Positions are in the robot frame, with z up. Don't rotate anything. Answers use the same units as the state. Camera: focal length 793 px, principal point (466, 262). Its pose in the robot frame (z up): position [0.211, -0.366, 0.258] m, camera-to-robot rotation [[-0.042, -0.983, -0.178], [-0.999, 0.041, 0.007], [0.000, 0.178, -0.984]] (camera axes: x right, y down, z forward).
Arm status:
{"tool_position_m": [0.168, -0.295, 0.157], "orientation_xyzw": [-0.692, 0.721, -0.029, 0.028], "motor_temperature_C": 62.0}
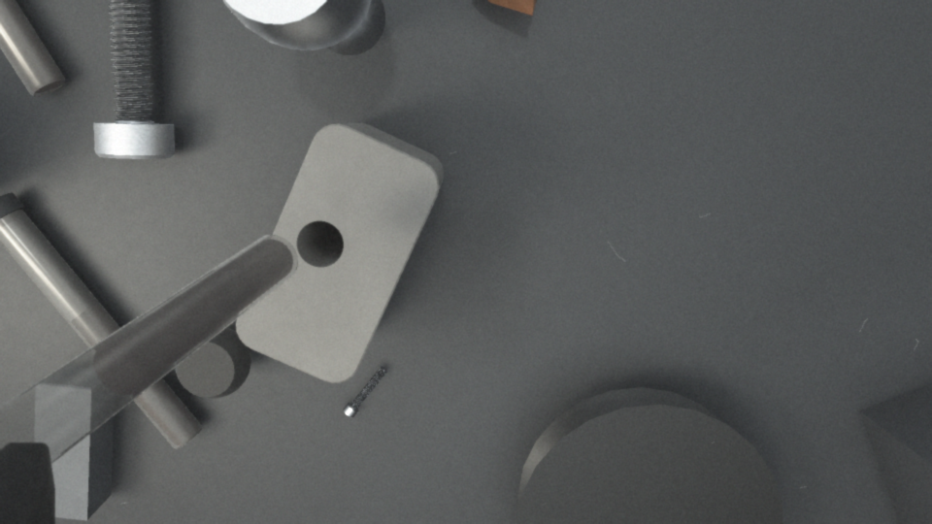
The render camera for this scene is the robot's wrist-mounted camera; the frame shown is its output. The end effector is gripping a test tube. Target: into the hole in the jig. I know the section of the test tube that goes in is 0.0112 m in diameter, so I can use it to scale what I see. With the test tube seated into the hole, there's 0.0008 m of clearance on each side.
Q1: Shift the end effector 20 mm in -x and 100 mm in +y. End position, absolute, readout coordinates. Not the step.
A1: [0.148, -0.195, 0.157]
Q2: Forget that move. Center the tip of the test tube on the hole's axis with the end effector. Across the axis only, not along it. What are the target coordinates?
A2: [0.165, -0.298, 0.157]
